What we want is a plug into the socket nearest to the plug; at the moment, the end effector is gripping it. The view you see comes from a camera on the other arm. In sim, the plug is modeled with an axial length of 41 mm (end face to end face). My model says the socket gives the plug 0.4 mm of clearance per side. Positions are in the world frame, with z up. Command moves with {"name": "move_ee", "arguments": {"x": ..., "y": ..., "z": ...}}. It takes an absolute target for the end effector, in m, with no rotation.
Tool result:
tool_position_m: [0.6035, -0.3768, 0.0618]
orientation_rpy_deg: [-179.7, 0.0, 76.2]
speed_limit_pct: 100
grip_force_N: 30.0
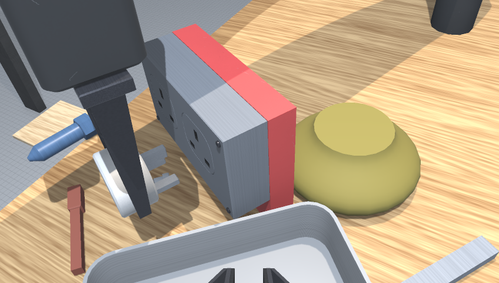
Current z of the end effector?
0.0618 m
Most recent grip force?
30.0 N
